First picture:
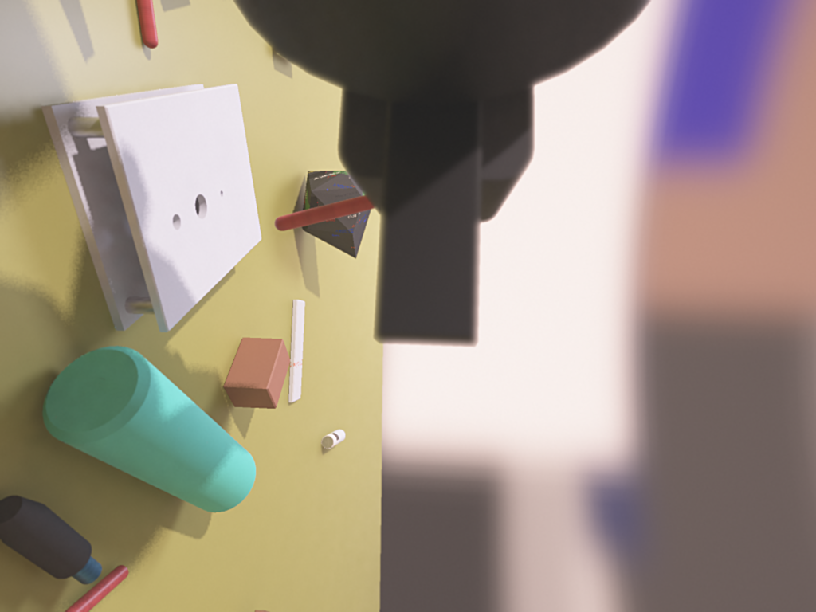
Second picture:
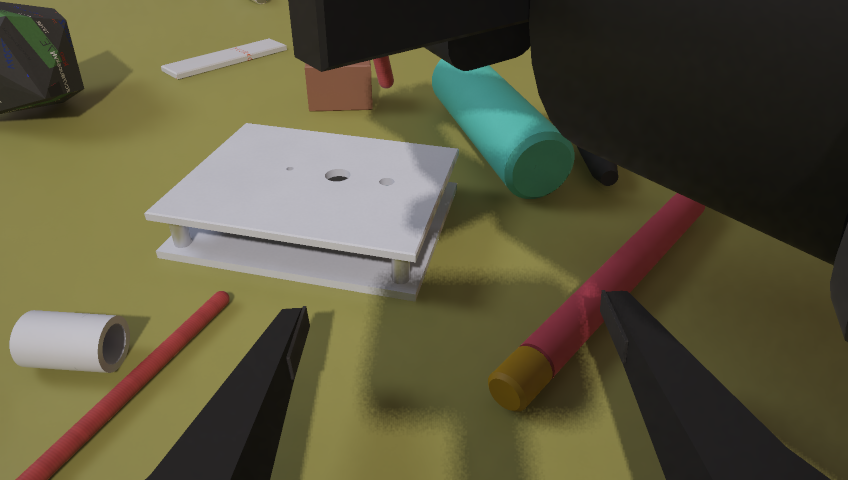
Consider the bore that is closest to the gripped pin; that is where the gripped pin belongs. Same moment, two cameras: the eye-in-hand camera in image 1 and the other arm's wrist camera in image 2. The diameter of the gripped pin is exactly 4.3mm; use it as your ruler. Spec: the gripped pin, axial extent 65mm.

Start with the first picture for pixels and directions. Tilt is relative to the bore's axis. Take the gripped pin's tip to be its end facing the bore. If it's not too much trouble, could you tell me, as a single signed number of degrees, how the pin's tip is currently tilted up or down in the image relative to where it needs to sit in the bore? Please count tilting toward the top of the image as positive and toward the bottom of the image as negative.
-14.6°

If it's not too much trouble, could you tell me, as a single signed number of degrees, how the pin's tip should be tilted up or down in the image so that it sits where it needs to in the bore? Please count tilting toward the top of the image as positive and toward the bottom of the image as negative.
+14.6°

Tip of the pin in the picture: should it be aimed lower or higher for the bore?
higher

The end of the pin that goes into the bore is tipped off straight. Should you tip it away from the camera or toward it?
away

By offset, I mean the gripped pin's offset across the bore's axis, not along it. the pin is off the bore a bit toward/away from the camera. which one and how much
toward, 0.7 mm

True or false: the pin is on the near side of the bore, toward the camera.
True
